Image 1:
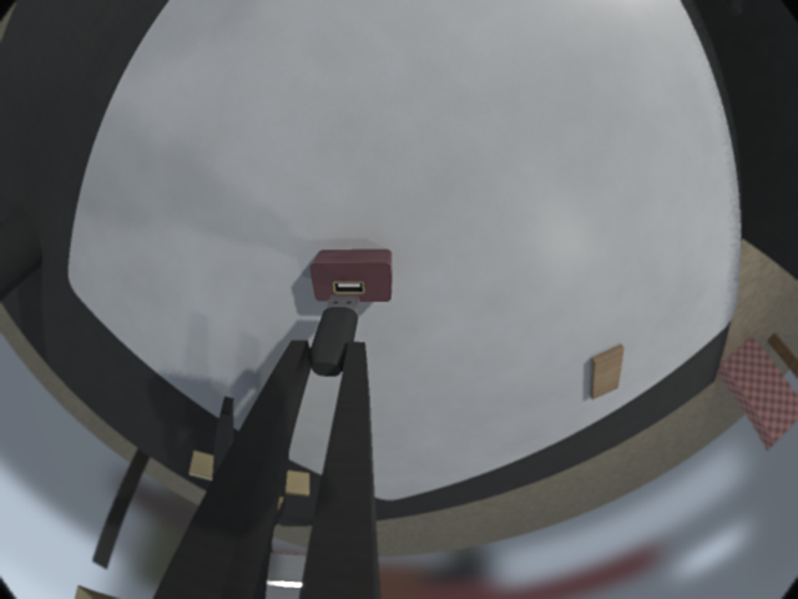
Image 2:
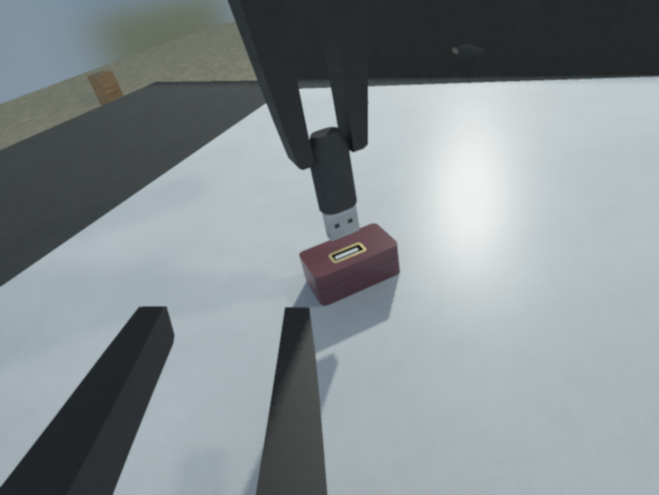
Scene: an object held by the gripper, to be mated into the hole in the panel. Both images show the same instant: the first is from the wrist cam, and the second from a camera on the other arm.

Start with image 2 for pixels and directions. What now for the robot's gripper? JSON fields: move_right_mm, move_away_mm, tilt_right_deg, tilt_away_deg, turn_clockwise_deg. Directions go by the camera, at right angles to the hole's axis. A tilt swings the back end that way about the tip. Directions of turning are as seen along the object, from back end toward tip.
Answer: {"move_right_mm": 0.1, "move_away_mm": 0.1, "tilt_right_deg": 0, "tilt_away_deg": 0, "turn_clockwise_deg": 0}
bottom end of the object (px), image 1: (345, 299)
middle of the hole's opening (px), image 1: (348, 287)
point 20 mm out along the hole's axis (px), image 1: (341, 314)
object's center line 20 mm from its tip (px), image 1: (336, 329)
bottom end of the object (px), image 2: (343, 233)
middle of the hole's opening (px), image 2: (347, 252)
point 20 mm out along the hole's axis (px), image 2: (339, 208)
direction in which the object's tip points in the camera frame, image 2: [0.17, 0.80, 0.58]
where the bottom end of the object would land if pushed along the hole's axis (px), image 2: (347, 252)
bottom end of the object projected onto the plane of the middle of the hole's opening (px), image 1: (348, 287)
